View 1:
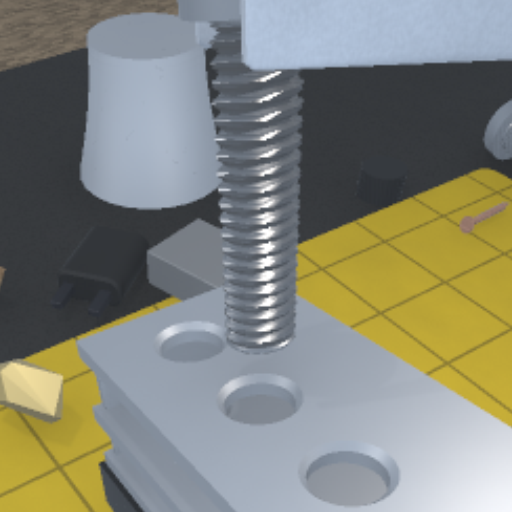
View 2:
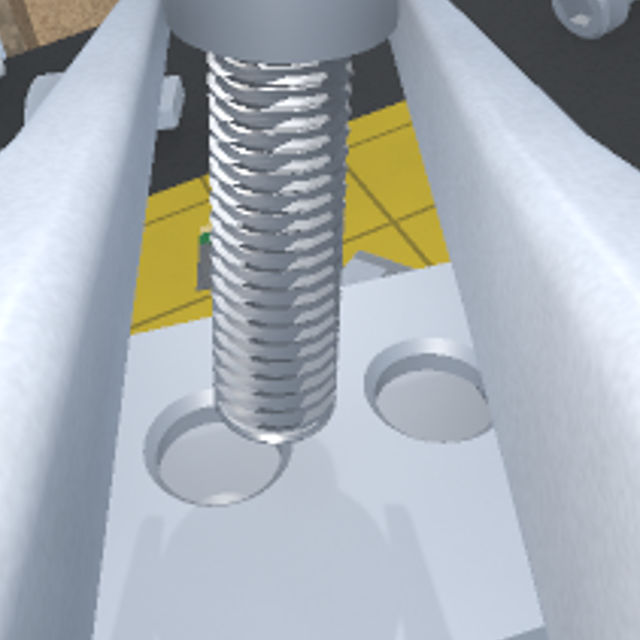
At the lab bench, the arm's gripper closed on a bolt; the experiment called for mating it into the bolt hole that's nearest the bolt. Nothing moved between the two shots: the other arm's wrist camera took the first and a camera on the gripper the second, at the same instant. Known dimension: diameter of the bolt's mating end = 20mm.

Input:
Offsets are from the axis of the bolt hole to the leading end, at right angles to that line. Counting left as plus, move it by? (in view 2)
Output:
9.6 mm
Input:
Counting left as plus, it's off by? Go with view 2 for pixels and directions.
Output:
-9.6 mm
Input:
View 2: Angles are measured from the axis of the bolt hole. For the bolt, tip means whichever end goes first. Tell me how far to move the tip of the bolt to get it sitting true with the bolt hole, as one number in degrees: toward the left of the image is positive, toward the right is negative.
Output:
-3°
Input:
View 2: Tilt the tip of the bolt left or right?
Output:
Right
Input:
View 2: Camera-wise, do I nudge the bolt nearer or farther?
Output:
farther
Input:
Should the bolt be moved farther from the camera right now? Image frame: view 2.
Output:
Yes
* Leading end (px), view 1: [260, 338]
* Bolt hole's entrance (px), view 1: [259, 398]
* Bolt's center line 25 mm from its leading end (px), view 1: [259, 241]
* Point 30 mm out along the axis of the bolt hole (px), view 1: [260, 293]
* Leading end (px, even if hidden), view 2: [274, 399]
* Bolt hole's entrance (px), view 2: [218, 443]
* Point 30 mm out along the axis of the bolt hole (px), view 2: [205, 299]
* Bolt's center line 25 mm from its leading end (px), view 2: [276, 271]
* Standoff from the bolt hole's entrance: 1.24 cm
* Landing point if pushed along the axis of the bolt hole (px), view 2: [277, 457]
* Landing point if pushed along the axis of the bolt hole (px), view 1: [260, 377]
